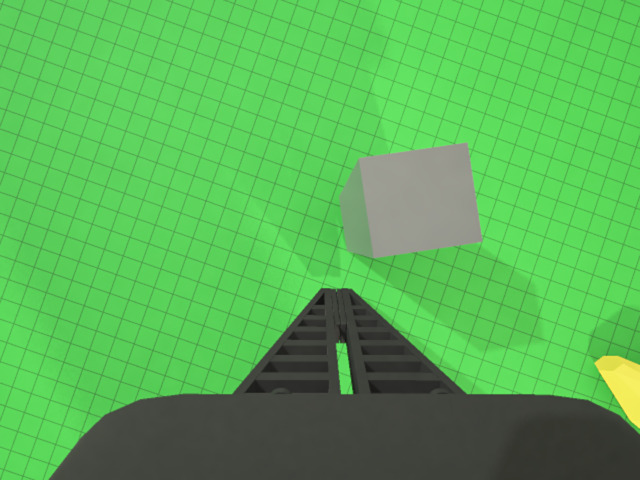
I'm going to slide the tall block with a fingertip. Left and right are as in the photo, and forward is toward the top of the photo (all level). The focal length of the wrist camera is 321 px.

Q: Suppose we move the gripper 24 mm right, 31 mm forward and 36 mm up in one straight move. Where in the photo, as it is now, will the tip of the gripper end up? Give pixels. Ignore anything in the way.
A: (407, 228)

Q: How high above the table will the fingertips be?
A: 46 mm

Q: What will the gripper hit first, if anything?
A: The tall block

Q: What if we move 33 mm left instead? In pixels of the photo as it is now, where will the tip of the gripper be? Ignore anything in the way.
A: (265, 297)

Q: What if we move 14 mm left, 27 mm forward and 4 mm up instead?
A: (307, 240)

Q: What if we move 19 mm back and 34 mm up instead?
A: (341, 364)

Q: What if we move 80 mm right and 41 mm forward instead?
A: (501, 212)
